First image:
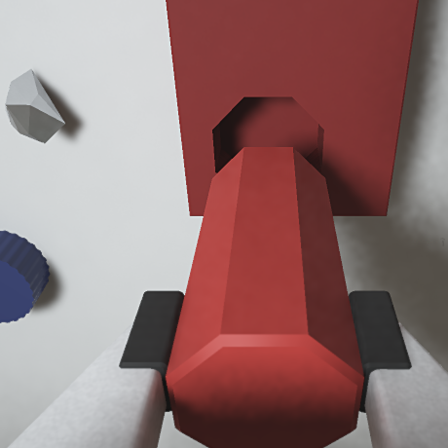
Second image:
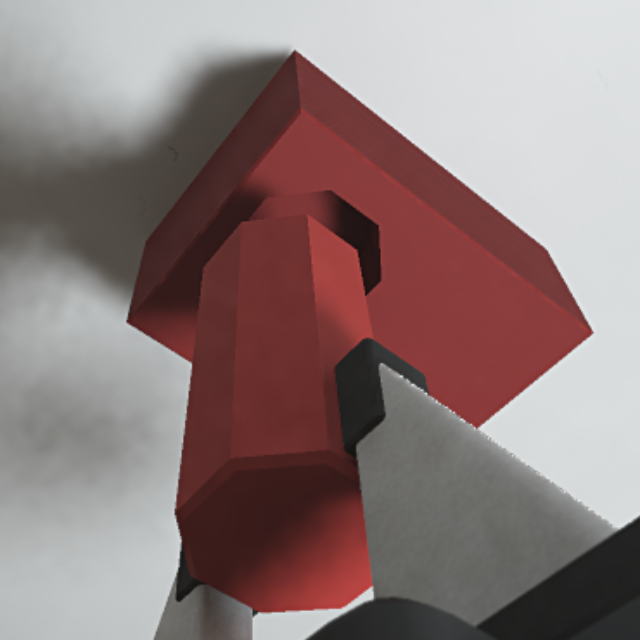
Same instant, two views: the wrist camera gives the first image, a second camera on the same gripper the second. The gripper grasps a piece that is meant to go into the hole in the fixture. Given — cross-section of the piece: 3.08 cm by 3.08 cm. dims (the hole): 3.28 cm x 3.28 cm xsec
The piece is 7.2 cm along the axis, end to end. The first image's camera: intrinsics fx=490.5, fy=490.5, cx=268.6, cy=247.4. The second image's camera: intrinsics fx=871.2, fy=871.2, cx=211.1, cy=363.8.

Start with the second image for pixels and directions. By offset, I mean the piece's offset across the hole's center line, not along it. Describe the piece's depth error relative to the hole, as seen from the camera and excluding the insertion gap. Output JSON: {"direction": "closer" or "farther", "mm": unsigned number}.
{"direction": "closer", "mm": 4.3}
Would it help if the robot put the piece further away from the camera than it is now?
Yes
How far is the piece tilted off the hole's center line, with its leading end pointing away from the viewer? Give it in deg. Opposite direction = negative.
0.0
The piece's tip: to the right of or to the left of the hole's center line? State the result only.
left
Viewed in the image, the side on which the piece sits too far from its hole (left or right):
Left
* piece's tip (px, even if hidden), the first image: (268,196)
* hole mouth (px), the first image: (268,151)
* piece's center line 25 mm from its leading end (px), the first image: (268,246)
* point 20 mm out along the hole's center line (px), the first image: (267,181)
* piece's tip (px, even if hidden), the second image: (282,283)
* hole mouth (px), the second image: (305,261)
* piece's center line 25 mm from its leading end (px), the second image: (285,352)
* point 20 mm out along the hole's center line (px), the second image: (309,309)
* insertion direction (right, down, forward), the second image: [0.05, -0.58, 0.82]
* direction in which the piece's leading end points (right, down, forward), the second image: [0.05, -0.58, 0.82]
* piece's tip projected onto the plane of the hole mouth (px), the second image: (281,246)
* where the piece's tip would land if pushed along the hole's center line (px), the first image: (269,171)
